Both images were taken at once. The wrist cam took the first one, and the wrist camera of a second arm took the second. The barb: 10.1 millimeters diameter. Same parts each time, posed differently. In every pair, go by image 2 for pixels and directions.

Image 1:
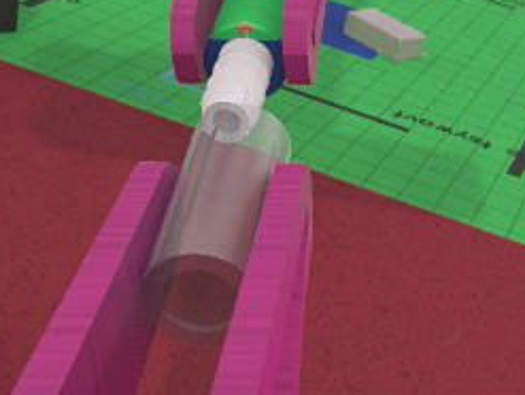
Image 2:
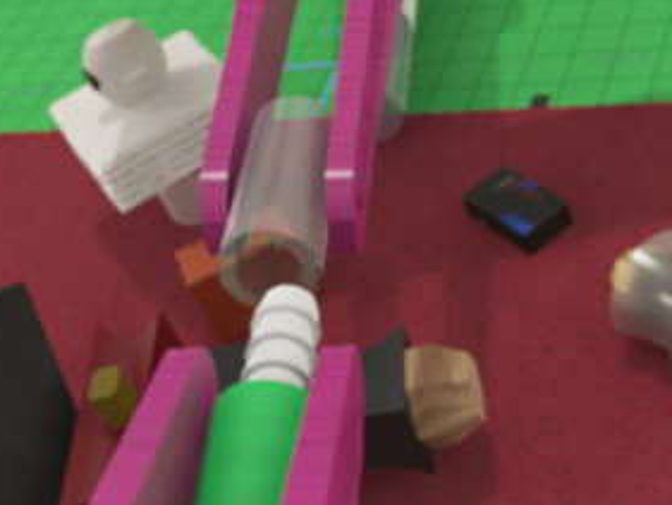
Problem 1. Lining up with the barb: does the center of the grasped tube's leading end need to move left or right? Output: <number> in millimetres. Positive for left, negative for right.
-4
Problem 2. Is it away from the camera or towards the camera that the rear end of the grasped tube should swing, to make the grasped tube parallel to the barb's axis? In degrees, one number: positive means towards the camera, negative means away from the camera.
2

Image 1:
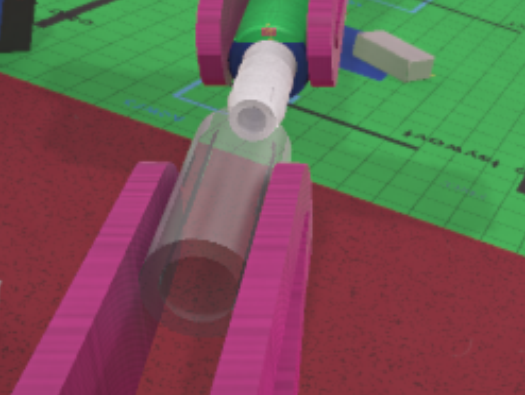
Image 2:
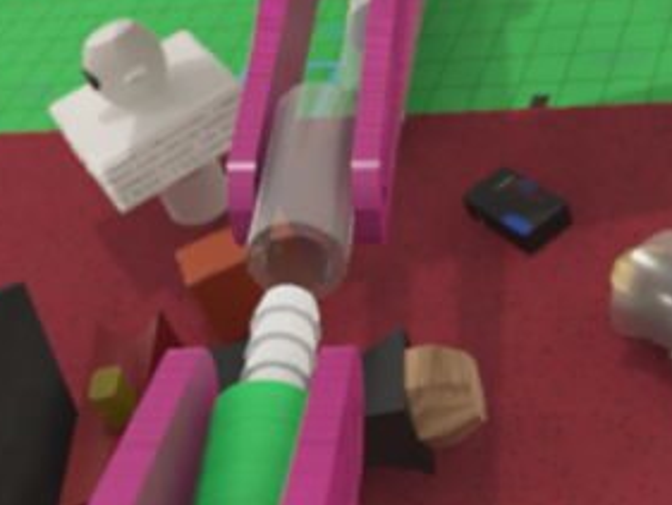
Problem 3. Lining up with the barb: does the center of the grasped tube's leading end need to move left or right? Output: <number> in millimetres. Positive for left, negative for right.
0
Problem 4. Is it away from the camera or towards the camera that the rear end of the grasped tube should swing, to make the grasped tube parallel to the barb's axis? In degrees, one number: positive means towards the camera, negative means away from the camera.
0
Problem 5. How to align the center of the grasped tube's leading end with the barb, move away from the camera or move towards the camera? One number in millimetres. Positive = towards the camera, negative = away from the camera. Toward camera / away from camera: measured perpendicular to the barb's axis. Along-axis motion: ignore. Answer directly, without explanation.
0

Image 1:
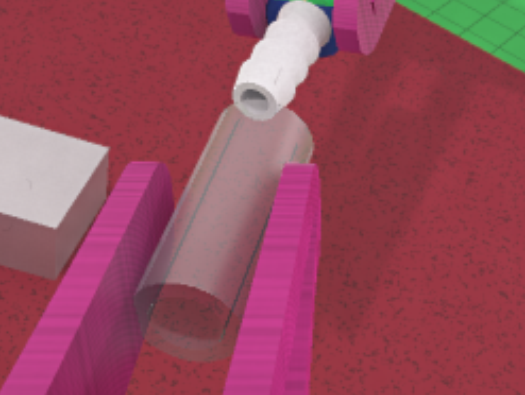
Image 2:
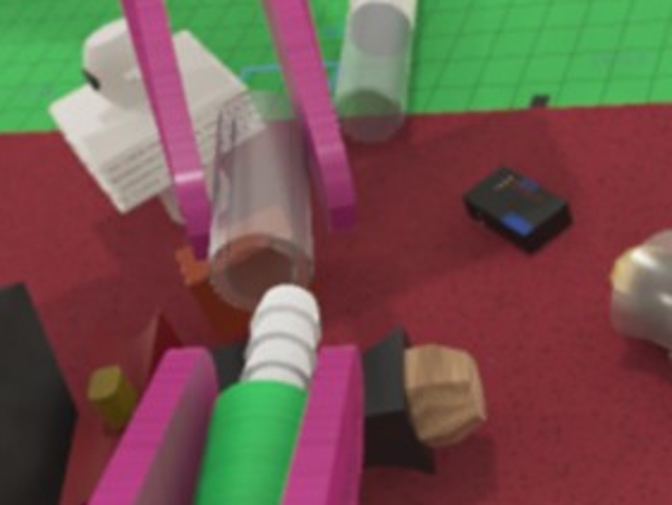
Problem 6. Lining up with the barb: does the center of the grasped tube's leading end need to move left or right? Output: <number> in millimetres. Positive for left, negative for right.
-5
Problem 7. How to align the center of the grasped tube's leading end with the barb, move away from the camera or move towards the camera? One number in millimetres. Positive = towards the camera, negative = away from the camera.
1

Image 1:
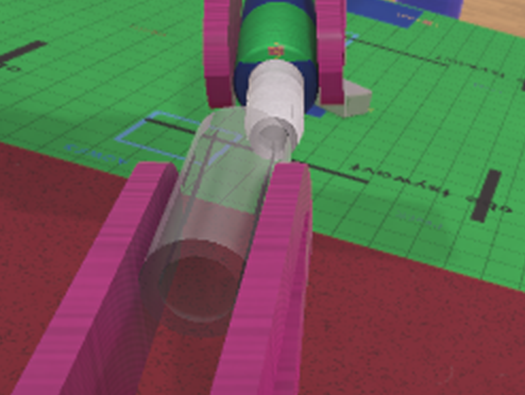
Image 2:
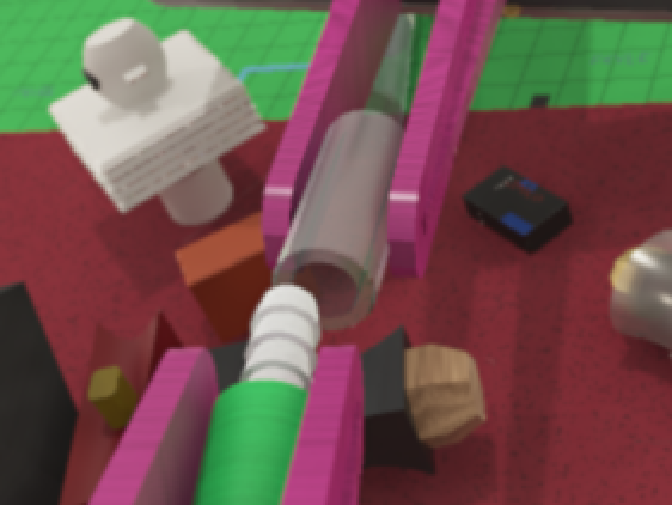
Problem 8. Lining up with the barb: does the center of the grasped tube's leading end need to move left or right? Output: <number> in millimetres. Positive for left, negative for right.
5
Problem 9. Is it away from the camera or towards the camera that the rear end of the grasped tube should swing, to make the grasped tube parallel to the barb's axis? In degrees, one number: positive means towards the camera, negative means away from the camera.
1
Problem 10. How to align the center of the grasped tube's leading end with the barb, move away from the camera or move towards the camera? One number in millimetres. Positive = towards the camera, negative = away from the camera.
-1
